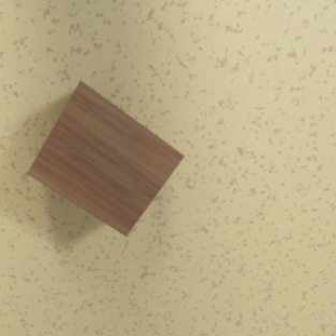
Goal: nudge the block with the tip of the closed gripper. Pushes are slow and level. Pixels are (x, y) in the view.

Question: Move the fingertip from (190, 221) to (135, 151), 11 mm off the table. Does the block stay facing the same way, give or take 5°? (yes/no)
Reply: no
